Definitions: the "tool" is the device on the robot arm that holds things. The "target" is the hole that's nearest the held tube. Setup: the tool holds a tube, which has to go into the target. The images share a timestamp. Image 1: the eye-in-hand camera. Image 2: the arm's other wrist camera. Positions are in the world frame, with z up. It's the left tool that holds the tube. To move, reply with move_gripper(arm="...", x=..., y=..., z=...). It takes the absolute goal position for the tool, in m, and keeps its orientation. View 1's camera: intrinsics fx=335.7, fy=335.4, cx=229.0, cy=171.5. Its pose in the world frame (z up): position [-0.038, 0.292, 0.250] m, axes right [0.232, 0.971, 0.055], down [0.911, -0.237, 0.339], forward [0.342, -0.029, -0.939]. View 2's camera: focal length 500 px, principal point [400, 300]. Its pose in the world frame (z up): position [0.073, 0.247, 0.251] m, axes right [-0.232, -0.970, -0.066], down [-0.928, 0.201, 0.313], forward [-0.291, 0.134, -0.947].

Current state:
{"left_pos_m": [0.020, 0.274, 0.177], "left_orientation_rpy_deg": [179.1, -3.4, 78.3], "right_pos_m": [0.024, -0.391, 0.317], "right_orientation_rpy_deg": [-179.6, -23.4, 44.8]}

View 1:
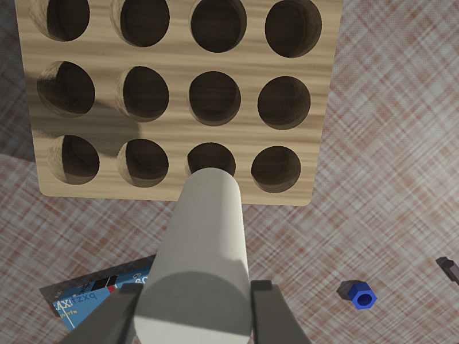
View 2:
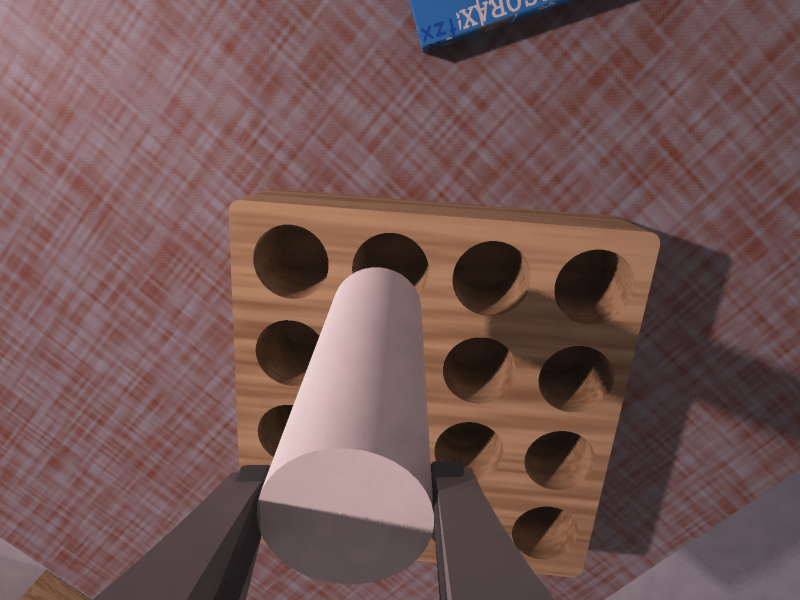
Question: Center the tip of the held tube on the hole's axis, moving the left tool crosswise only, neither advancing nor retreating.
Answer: move_gripper(arm="left", x=0.021, y=0.273, z=0.177)
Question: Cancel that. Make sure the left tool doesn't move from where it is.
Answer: move_gripper(arm="left", x=0.020, y=0.274, z=0.177)
